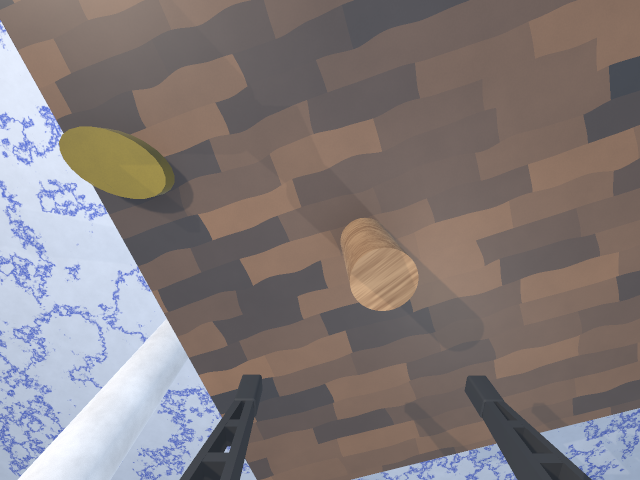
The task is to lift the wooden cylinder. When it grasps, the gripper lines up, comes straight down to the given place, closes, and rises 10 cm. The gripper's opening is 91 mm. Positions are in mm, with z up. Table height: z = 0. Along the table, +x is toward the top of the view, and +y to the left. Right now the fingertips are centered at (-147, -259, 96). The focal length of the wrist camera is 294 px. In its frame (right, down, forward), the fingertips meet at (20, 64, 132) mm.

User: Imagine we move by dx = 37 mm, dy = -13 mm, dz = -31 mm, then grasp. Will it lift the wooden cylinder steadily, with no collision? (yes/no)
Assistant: yes

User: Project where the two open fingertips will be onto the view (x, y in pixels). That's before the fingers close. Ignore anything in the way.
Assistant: (294, 277) and (472, 278)

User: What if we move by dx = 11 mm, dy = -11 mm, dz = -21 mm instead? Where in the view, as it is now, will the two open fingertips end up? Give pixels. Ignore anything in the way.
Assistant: (289, 332) and (469, 333)

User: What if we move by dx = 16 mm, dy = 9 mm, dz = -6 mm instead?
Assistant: (243, 344) and (444, 345)
